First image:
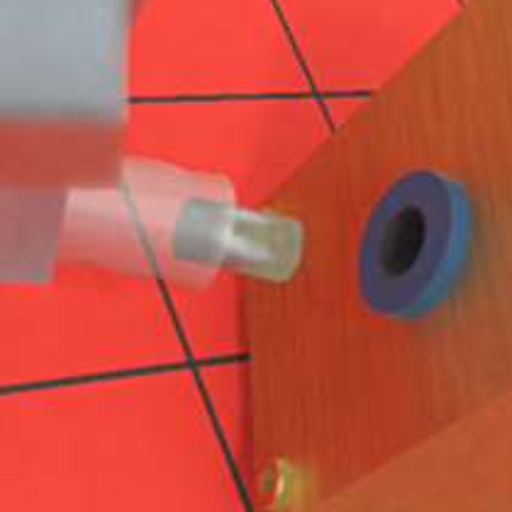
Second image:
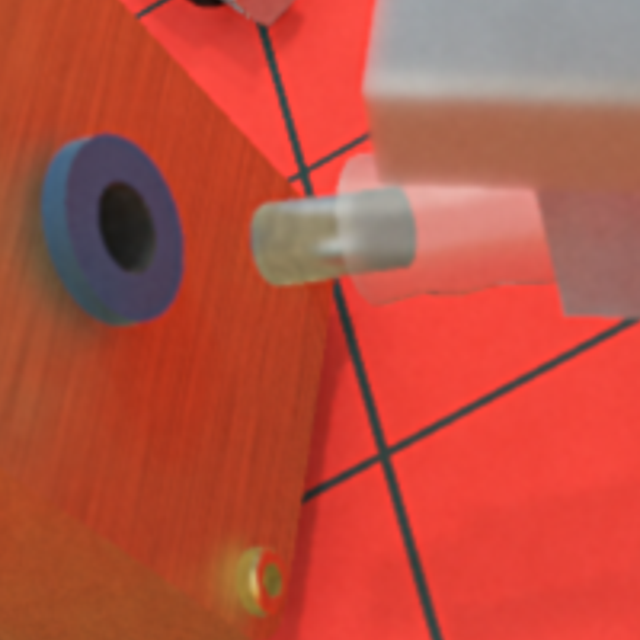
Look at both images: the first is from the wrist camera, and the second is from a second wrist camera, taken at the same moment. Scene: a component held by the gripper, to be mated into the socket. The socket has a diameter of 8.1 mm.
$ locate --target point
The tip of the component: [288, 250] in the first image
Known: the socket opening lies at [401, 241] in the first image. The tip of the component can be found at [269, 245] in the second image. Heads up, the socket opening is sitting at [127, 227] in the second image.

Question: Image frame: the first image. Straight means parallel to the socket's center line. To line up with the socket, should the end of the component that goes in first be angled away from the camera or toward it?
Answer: away
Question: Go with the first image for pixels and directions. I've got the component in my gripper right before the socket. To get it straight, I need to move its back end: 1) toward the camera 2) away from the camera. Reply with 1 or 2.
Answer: 1
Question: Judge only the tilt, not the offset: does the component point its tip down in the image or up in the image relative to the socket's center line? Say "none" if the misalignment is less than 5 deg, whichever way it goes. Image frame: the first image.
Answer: none
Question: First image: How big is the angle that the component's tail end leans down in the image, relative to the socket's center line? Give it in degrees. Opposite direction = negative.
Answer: 3
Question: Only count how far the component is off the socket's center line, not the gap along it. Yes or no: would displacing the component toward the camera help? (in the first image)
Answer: Yes
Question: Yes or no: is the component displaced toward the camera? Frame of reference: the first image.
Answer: No
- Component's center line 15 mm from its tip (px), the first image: [167, 223]
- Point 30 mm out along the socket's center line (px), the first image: [168, 171]
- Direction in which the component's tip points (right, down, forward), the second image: [-0.95, 0.10, 0.31]
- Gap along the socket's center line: 10.5 mm
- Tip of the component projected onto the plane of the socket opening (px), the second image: [173, 266]
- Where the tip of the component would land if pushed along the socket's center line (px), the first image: [365, 272]
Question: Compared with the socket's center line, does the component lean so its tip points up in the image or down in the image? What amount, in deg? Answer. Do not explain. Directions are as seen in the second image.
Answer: 4 deg up
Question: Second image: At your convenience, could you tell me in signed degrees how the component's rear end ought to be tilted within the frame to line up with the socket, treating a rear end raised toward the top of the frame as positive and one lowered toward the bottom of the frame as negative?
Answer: +4°
